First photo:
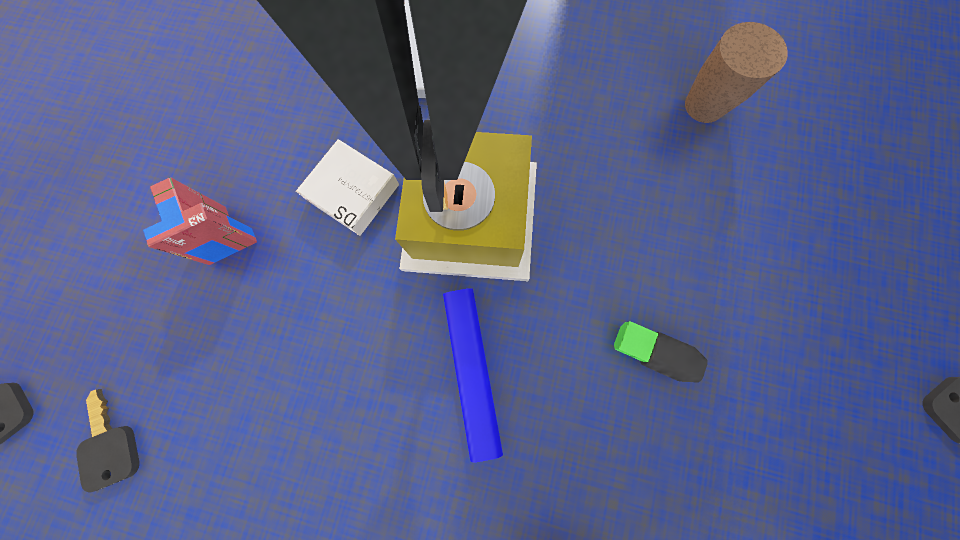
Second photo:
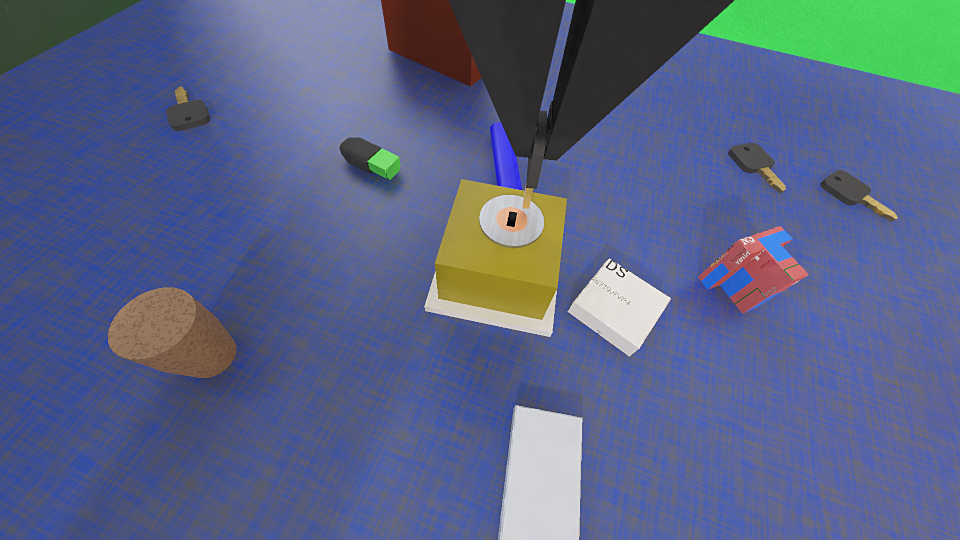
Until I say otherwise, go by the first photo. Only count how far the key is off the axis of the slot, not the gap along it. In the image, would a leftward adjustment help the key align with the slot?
No

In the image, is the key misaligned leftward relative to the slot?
Yes

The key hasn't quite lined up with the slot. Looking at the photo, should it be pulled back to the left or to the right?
It should be pulled back to the right.

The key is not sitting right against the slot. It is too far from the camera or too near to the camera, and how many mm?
Too near to the camera, by 4.2 mm.

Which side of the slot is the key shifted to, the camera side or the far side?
The camera side, 4.2 mm.

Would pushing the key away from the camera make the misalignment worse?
No
